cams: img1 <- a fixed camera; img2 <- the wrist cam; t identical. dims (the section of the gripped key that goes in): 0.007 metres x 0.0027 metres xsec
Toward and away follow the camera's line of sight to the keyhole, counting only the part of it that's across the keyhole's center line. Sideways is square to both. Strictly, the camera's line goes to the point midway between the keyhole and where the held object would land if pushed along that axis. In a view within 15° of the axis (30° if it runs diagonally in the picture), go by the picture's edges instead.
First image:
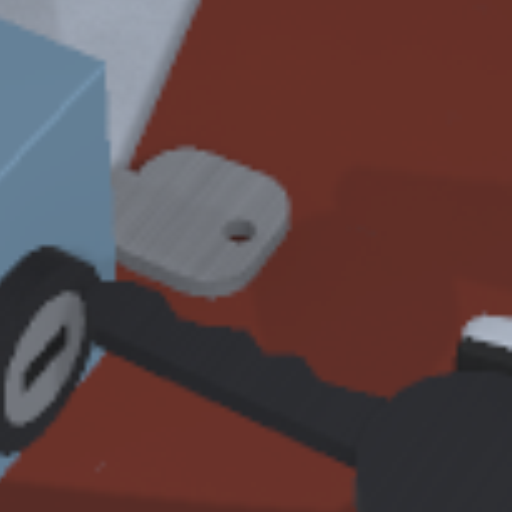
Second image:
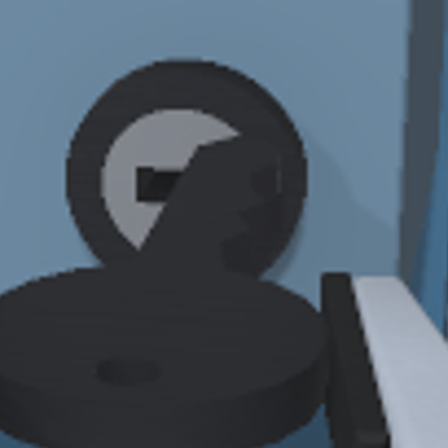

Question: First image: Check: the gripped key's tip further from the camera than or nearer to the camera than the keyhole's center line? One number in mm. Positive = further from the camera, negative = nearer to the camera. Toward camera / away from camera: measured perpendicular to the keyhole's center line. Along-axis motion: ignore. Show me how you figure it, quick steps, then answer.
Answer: The first image: leading end at (88, 299), keyhole at (44, 358)
The second image: leading end at (248, 153), keyhole at (182, 187)
Let g be the gap along the axis, d the offset away from the first image's camera, and s the offset downward in the first image
s ≈ -6.6 mm
In the first image it looks 1.4 mm out along the axis: 0.92 g + 0.4 d + 0.01 s = 1.4
In the second image it looks 3.2 mm across the axis (right is positive): 0.89 d - 0.46 s = 3.2
Solving: g = 1.5 mm, d = 0.2 mm
Answer: 0.2
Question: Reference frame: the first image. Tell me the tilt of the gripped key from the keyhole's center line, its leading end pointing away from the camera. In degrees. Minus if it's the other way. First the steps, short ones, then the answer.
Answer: Leading end at (88, 299)
30 mm back along its center line: (378, 434)
If it were straight, that would be at (378, 434)
The difference has a component of 0.0 px further from the camera
At about 3.37 px/mm, that's 0.0 / 3.37 = 0.0 mm
Its tail end leans asin(0.0 / 30) = 0° that way
Answer: 0
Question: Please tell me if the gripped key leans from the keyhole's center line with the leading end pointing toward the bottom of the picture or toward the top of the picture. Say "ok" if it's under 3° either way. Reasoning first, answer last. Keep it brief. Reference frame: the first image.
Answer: Leading end at (88, 299)
30 mm back along its center line: (378, 434)
If it were straight, that would be at (378, 434)
The difference has a component of 0.0 px toward the top of the picture
At about 11.68 px/mm, that's 0.0 / 11.68 = 0.0 mm
Its tail end leans asin(0.0 / 30) = 0° that way
Answer: ok
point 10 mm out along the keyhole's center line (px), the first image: (136, 402)
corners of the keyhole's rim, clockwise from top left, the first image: (66, 321), (67, 343), (22, 395), (20, 373)
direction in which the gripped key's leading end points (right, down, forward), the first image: [-0.83, -0.33, 0.45]
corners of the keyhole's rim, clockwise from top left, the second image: (137, 166), (228, 172), (227, 208), (137, 202)
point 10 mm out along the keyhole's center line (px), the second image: (158, 230)
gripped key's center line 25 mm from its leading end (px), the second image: (192, 267)
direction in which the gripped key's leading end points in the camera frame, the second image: [0.19, -0.37, 0.91]
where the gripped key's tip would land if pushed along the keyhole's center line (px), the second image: (250, 147)
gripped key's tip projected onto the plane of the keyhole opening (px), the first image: (75, 292)
